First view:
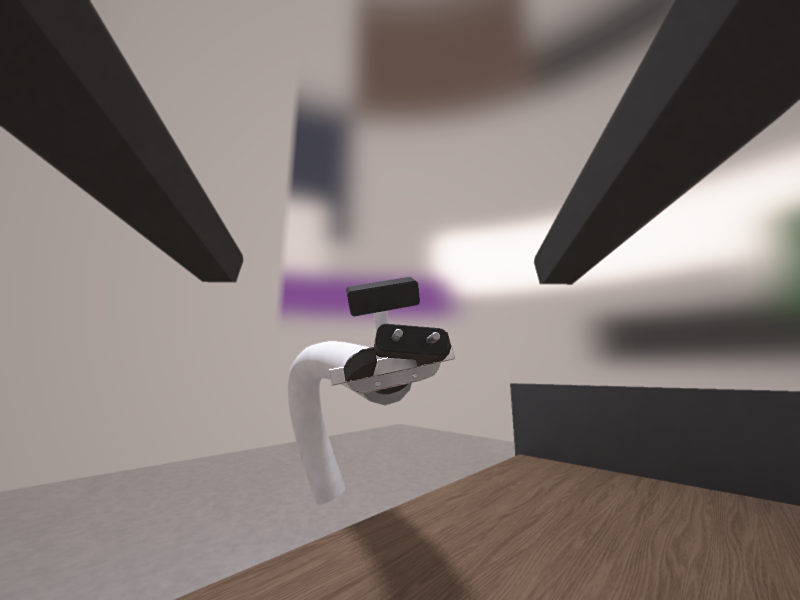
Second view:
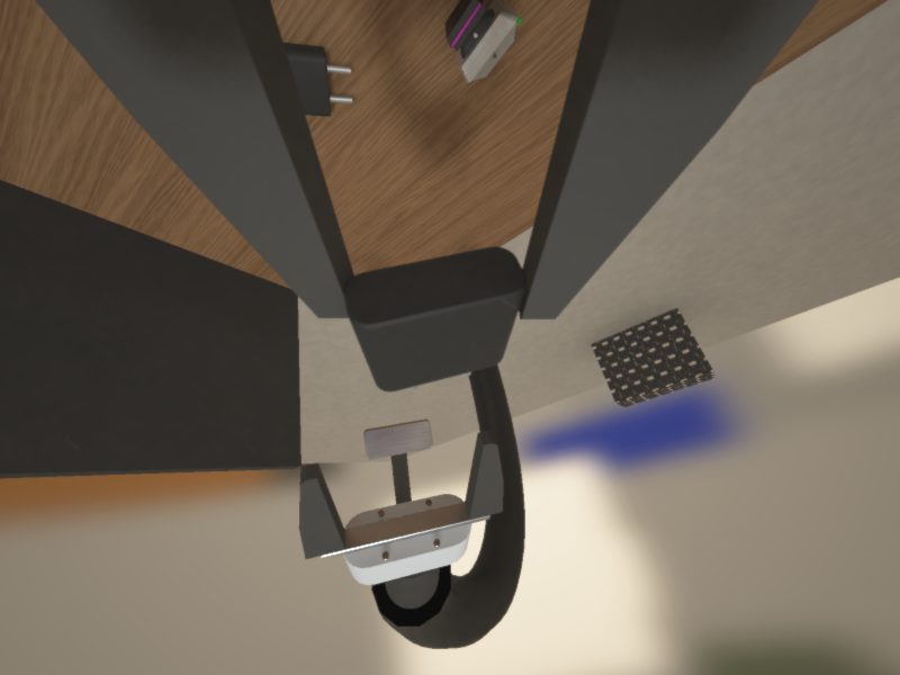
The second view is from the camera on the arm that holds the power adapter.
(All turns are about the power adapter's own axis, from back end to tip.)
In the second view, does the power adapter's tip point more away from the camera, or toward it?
away
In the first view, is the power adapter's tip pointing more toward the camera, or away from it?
toward
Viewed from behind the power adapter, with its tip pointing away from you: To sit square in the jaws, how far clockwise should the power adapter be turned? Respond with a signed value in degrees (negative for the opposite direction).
16
